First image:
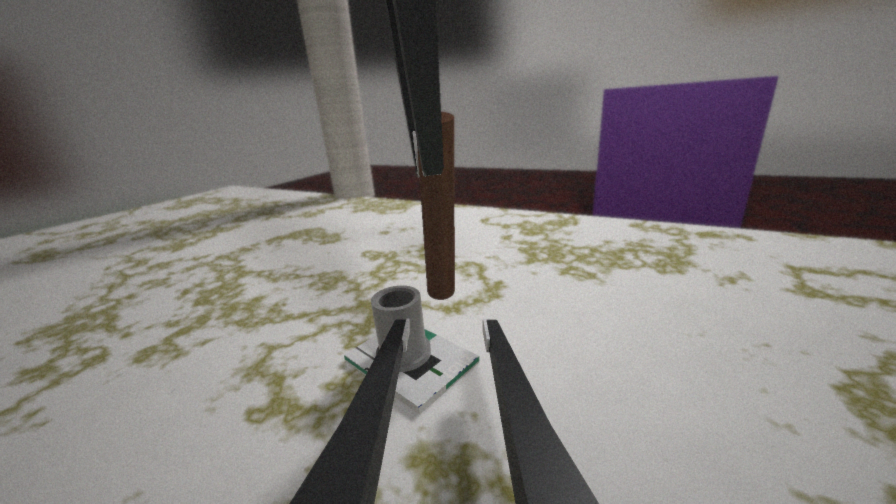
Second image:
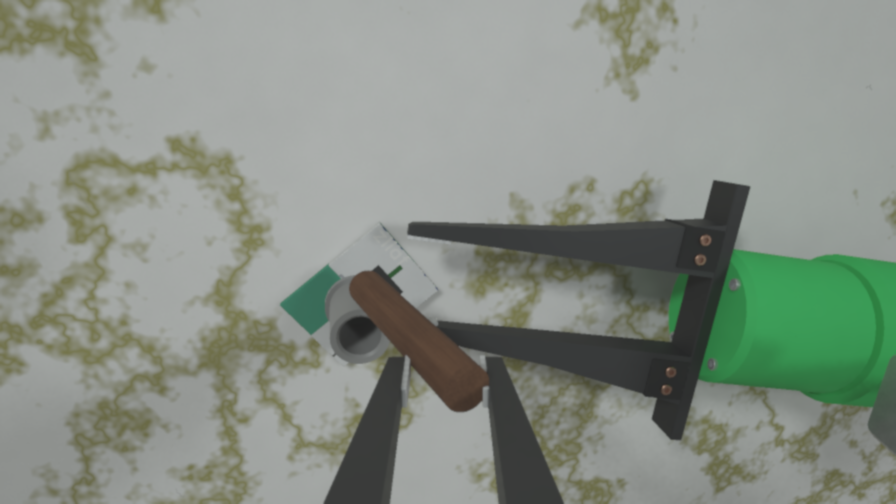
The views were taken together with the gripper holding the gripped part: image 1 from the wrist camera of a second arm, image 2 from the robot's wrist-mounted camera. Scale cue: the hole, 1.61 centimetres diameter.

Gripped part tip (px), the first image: (441, 290)
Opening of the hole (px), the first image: (395, 297)
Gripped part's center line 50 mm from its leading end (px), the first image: (437, 193)
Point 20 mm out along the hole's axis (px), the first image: (389, 257)
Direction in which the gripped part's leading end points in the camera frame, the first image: [0.01, 0.79, 0.61]
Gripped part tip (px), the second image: (366, 287)
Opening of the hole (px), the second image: (360, 337)
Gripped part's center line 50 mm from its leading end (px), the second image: (421, 342)
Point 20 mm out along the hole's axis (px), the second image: (363, 362)
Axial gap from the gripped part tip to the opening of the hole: 0.18 cm
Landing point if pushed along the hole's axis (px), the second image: (365, 285)
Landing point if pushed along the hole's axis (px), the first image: (441, 293)
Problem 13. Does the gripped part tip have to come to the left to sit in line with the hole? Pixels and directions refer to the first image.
Yes
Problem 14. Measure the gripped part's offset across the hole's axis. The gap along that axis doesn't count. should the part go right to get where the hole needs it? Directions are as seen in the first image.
no
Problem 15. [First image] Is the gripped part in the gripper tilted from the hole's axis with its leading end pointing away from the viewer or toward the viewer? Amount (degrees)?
Away, 14.9°
